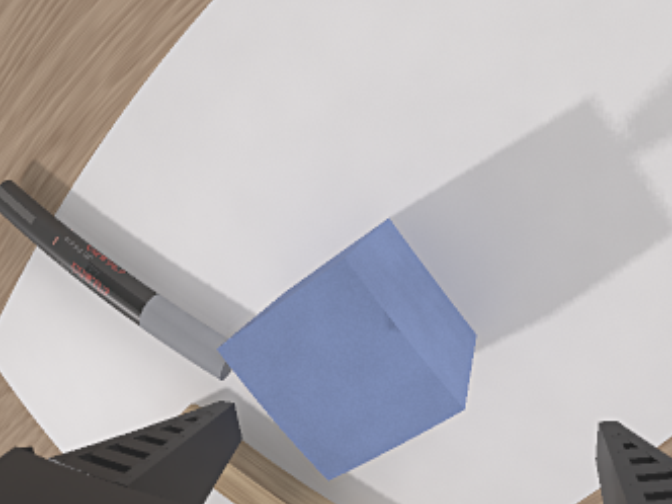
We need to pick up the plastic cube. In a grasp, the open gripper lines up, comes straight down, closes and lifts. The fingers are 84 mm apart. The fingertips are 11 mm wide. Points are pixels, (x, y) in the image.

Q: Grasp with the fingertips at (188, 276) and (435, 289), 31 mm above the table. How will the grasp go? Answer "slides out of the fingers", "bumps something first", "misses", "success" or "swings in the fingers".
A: slides out of the fingers
